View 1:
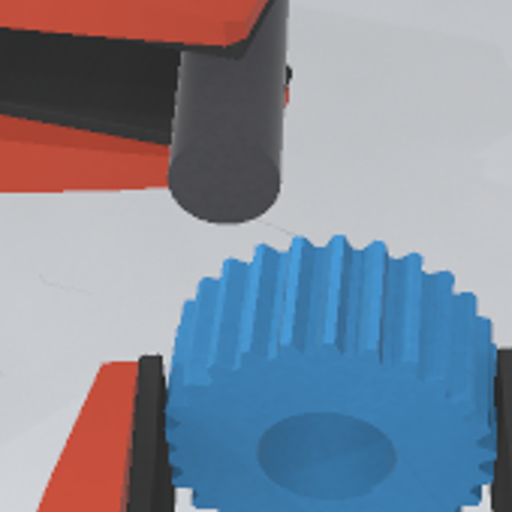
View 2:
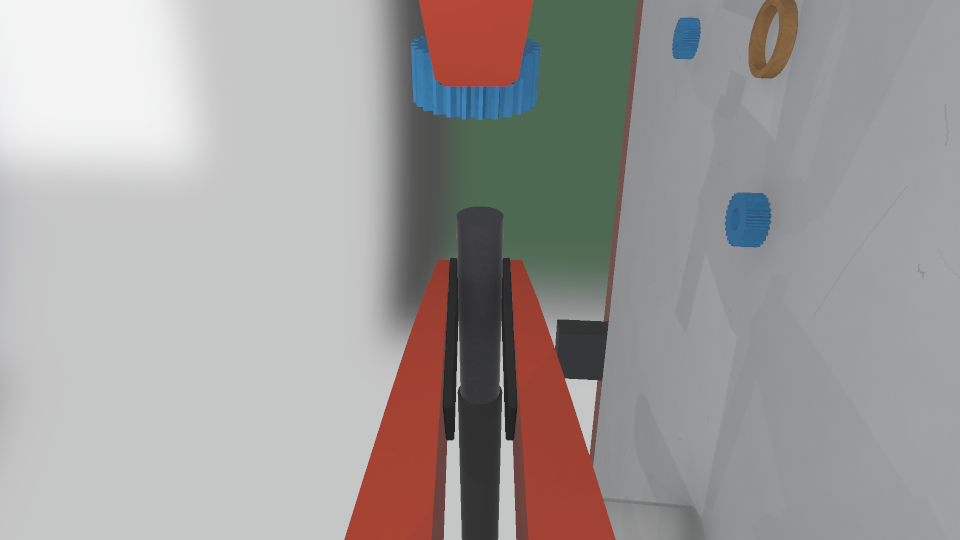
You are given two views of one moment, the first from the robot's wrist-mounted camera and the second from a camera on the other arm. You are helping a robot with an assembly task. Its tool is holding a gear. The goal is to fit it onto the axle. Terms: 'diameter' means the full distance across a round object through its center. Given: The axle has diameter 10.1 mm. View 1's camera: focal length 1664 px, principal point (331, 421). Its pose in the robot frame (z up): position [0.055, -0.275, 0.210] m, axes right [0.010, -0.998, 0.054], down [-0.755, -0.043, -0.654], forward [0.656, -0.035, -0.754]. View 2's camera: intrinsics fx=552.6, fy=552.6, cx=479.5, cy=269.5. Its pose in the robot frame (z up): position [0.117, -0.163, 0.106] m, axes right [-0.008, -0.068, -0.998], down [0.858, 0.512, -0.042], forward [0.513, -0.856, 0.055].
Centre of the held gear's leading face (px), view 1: (336, 351)
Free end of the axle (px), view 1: (224, 181)
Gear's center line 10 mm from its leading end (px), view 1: (327, 448)
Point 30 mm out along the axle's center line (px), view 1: (203, 437)
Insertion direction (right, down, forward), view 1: [0.01, -0.75, 0.66]
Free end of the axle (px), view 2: (479, 216)
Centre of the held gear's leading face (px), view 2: (474, 99)
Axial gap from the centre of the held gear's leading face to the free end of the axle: 21.9 mm
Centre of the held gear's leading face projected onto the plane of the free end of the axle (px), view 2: (475, 197)
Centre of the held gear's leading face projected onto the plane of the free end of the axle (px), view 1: (338, 171)
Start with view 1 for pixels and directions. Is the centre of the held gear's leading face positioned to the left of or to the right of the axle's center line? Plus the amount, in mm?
Right, 10.0 mm
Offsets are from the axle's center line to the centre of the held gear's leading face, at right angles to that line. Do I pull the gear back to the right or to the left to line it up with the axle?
left
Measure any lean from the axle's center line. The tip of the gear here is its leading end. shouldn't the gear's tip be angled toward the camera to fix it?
no
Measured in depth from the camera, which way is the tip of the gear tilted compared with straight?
Toward the camera
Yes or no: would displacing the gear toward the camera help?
No
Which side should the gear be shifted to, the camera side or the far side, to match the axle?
The far side, 1.8 mm.
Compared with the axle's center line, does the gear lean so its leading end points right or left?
Right
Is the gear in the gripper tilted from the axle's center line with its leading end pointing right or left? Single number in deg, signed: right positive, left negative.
3
